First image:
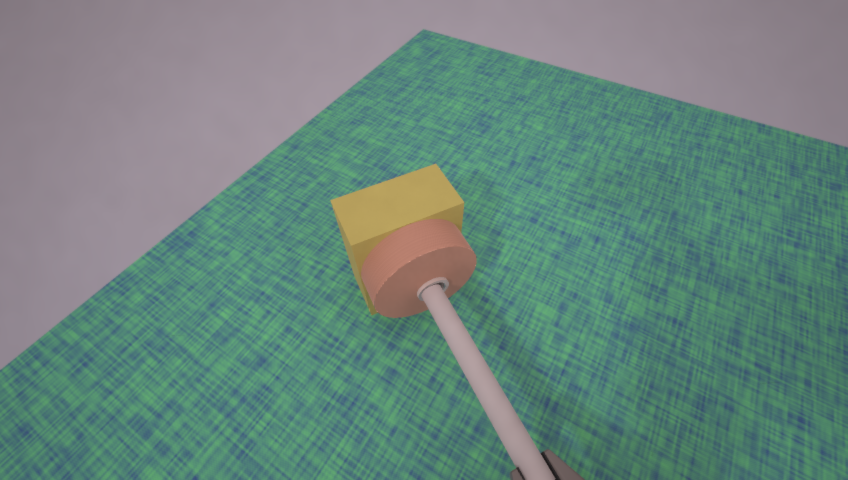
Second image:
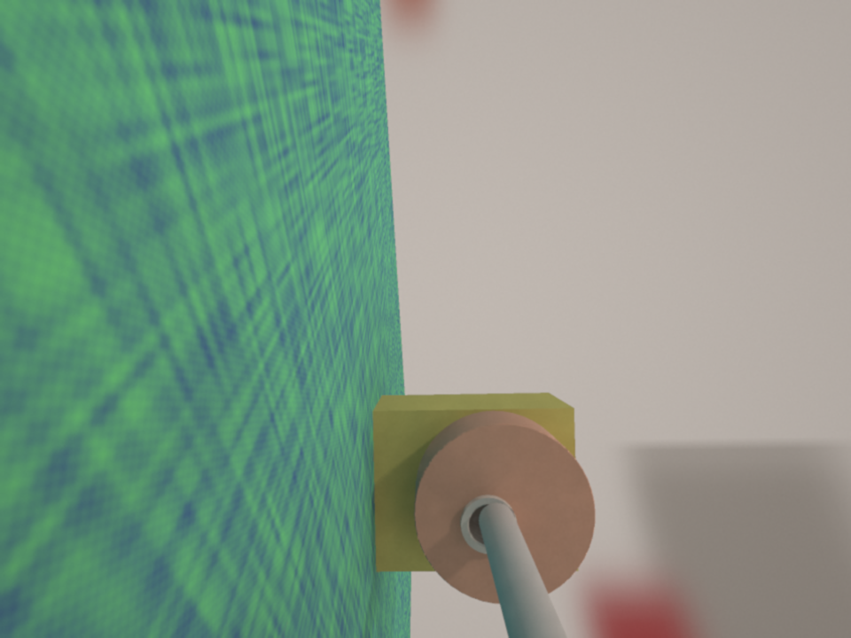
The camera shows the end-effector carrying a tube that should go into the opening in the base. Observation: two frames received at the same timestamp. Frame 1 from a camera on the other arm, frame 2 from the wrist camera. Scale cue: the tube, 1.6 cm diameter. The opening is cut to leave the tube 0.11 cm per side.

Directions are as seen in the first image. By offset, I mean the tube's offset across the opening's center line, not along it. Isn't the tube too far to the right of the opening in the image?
No

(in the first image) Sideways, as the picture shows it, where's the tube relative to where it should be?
Too far left

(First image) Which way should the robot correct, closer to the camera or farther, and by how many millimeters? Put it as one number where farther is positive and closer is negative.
+3.9 mm

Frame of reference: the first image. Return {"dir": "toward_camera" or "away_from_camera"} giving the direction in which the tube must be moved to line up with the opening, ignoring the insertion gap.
{"dir": "away_from_camera"}
